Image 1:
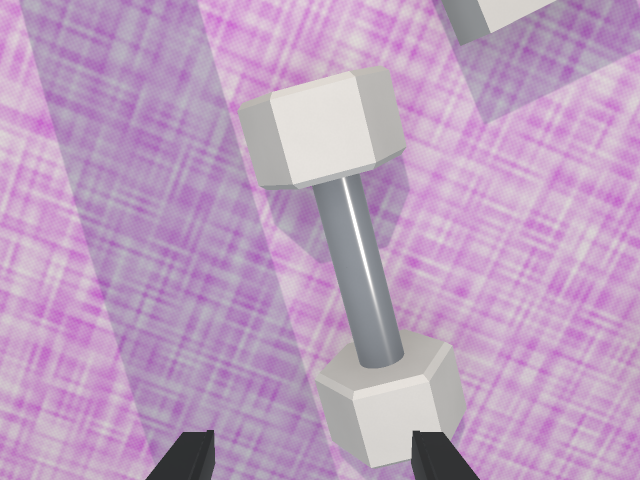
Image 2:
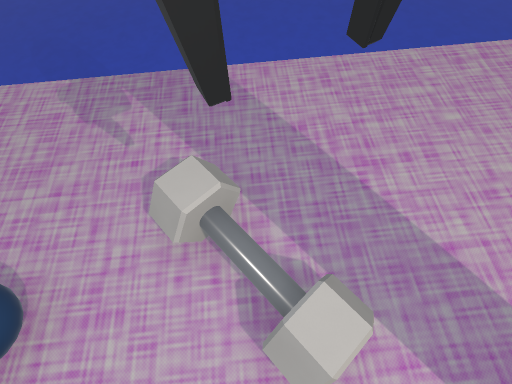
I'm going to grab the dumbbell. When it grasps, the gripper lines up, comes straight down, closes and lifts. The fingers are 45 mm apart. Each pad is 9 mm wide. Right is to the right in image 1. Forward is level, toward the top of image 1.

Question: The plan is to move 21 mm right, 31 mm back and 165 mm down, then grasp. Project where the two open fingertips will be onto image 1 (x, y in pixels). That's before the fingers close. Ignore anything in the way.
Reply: (311, 320) and (399, 320)

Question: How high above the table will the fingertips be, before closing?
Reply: 34 mm

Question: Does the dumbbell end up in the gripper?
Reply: No

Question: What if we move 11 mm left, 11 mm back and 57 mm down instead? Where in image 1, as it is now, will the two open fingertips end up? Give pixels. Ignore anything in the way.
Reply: (210, 379) and (348, 379)

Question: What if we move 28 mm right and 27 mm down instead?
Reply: (333, 391) and (498, 391)

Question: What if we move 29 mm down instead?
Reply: (232, 388) and (395, 388)

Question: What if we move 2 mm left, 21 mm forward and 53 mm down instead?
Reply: (232, 290) and (378, 291)
